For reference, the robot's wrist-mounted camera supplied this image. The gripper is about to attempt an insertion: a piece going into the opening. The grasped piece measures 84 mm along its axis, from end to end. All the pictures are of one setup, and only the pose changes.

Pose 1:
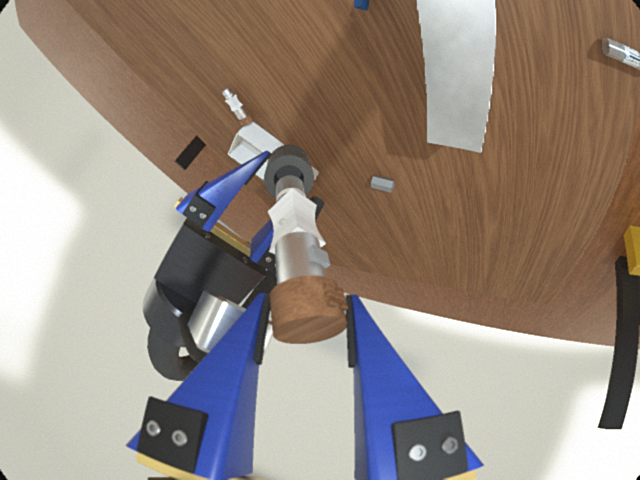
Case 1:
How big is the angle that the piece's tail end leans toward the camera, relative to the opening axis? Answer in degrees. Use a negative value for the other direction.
-14

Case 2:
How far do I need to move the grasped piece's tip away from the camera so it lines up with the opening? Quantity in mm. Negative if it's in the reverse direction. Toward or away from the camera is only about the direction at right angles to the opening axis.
-2.2

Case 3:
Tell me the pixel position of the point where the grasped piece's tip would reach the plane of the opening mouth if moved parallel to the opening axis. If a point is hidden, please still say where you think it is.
x=289, y=183

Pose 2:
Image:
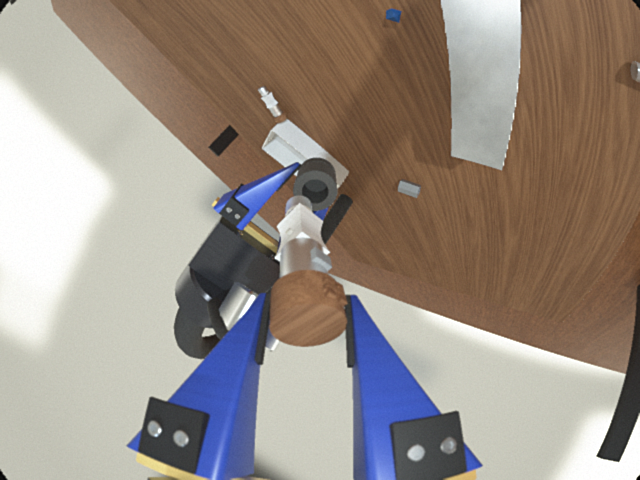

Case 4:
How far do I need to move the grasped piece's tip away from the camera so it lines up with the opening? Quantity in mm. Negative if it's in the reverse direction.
-2.8

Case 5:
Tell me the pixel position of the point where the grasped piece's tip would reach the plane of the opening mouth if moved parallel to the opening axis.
x=301, y=193
